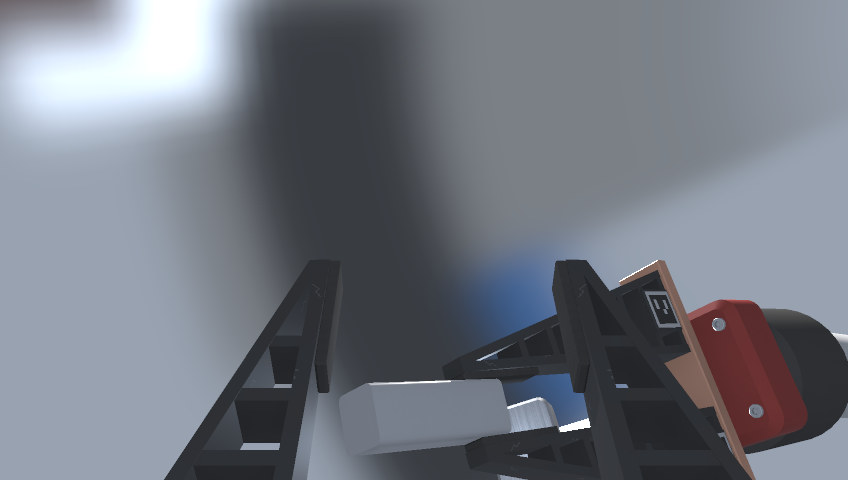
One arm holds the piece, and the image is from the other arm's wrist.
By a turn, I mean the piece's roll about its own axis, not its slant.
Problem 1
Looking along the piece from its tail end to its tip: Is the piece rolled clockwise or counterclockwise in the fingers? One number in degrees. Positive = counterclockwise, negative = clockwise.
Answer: 3
